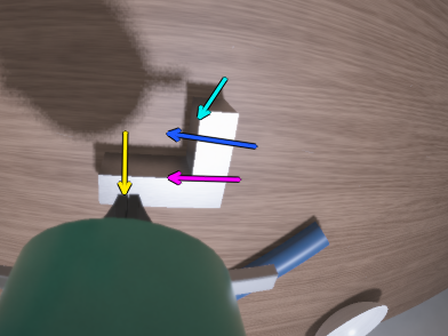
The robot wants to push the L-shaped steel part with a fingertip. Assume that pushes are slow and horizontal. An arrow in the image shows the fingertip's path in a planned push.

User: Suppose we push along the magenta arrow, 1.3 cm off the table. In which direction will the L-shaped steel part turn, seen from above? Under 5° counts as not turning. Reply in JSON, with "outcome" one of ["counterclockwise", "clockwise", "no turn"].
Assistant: {"outcome": "clockwise"}
